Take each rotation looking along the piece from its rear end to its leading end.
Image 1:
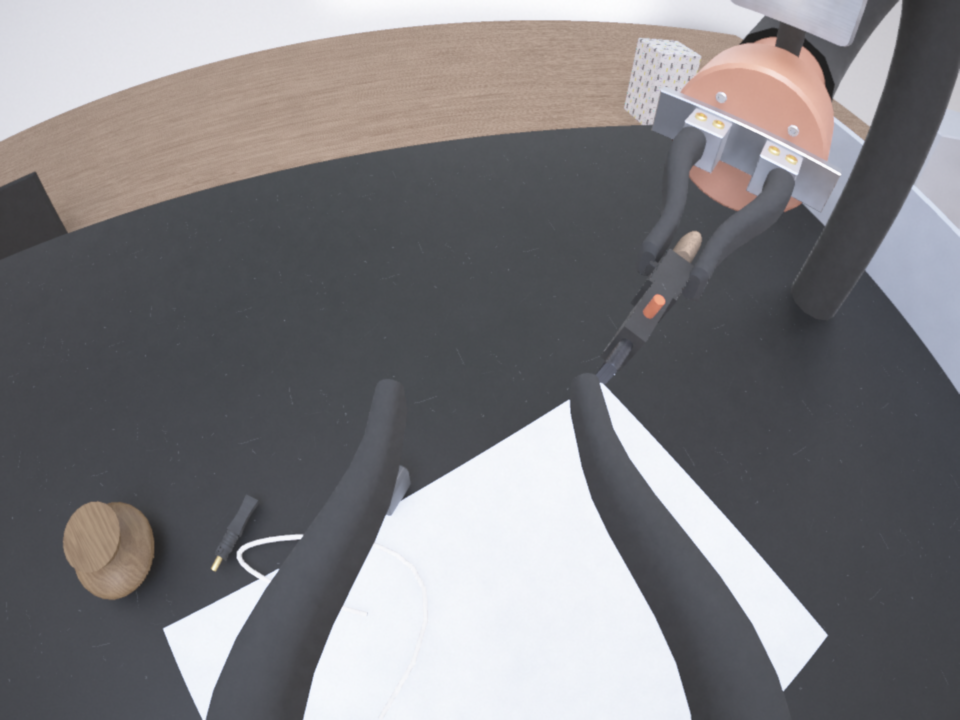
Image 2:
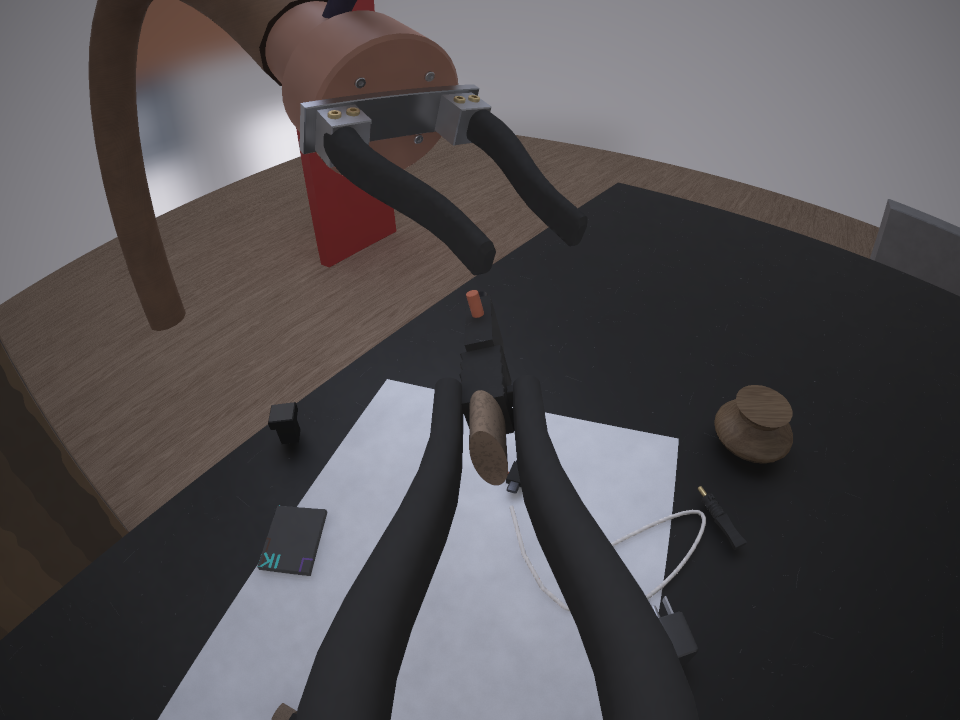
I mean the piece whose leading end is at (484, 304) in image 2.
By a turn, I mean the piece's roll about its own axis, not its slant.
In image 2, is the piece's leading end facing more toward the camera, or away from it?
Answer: Away
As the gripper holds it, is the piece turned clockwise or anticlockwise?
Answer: Anticlockwise
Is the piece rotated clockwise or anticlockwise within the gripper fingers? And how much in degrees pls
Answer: Anticlockwise, 12 degrees
